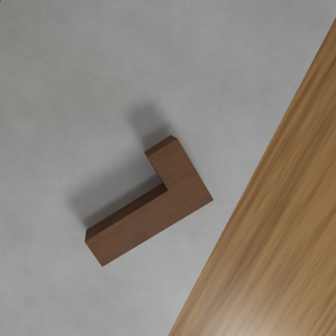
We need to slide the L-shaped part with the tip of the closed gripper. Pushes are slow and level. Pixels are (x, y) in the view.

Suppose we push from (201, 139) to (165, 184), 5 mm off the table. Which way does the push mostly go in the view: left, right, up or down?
down

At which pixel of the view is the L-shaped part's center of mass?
(151, 203)

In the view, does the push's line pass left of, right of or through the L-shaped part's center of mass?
Through it

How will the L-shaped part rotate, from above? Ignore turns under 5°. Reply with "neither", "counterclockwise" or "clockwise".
neither
